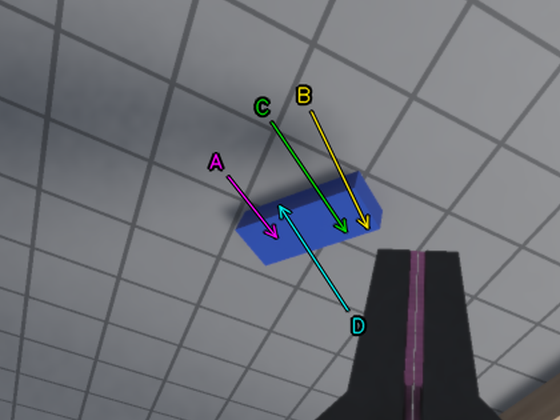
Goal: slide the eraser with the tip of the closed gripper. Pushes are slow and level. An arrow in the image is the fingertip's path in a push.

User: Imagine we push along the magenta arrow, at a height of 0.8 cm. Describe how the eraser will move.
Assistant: It slides, and turns counterclockwise by about 40° (seen from above).
